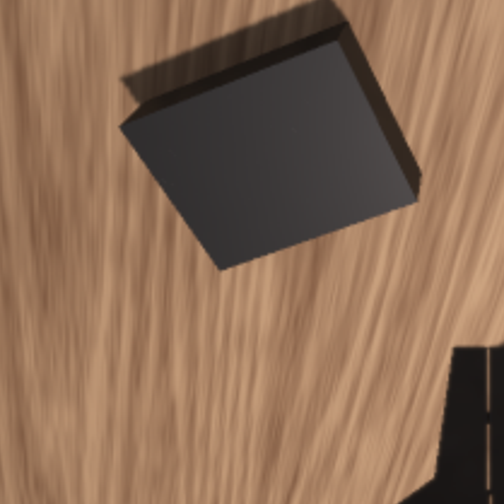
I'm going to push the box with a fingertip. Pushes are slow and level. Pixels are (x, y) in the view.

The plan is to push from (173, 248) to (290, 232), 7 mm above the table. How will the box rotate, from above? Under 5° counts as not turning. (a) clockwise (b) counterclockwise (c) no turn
b
